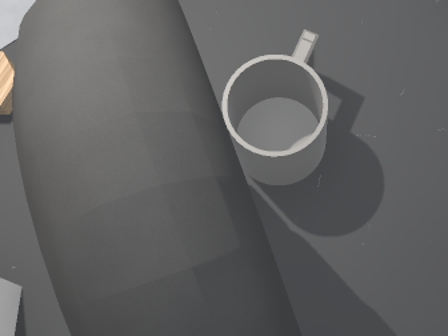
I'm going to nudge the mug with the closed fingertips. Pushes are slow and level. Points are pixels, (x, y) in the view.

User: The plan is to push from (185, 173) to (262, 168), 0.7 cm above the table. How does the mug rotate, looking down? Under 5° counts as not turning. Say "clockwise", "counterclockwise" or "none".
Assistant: counterclockwise
